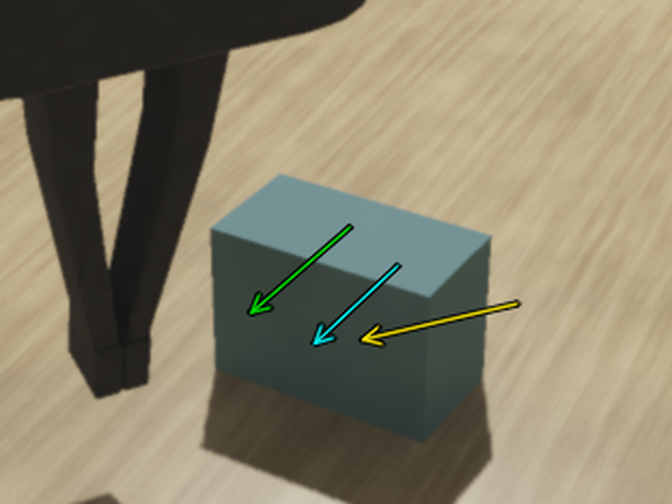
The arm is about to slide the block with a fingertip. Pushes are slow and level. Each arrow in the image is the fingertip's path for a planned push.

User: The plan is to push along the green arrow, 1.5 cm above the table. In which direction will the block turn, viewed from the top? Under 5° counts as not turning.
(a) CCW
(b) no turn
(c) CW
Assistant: a
